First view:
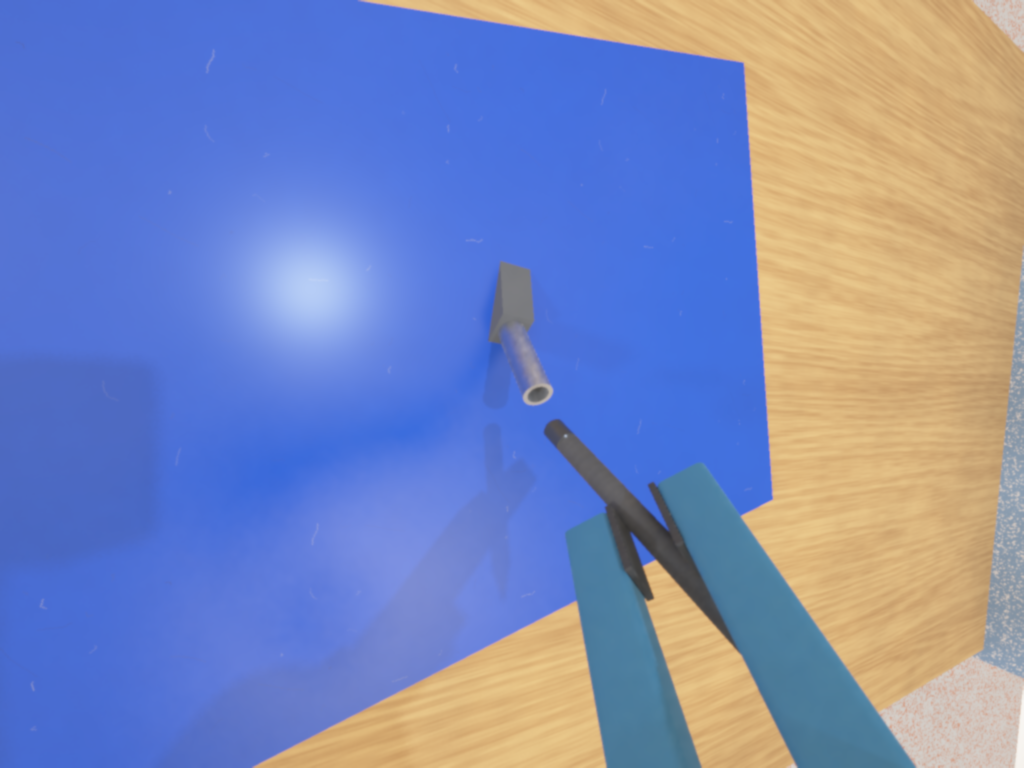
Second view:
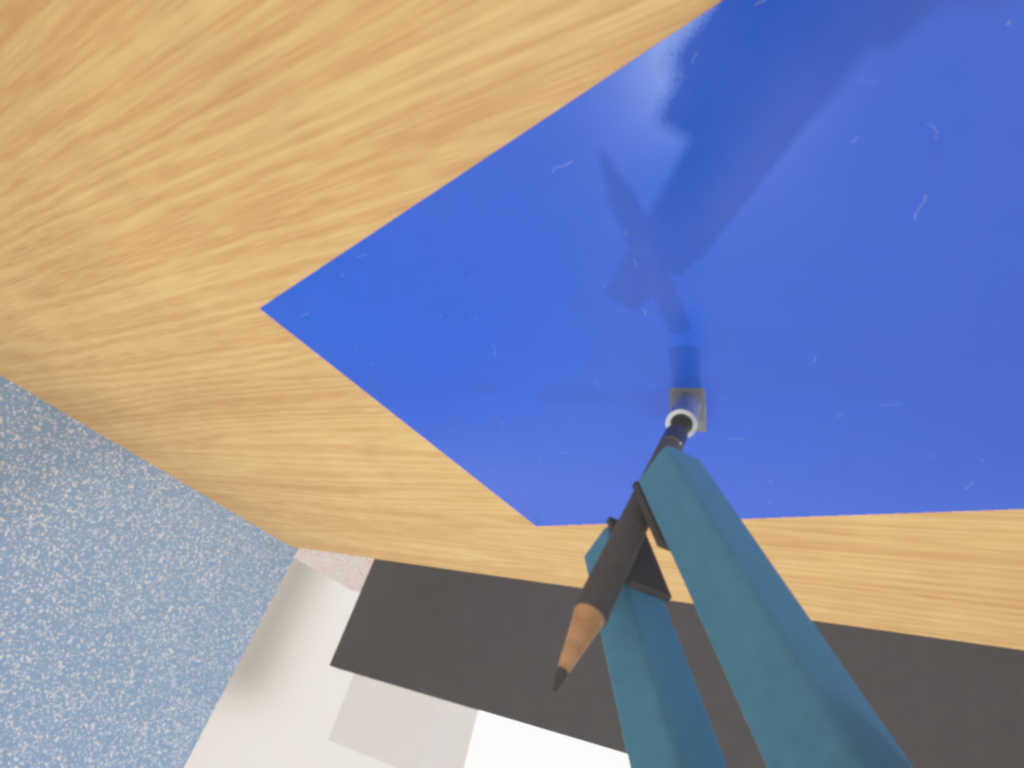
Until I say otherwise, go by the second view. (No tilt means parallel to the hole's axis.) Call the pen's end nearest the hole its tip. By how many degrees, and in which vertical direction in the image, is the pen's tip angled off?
15° up
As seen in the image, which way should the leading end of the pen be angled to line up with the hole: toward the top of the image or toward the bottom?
bottom
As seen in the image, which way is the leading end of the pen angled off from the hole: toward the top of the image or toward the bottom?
top
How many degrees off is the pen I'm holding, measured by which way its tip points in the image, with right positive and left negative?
7°
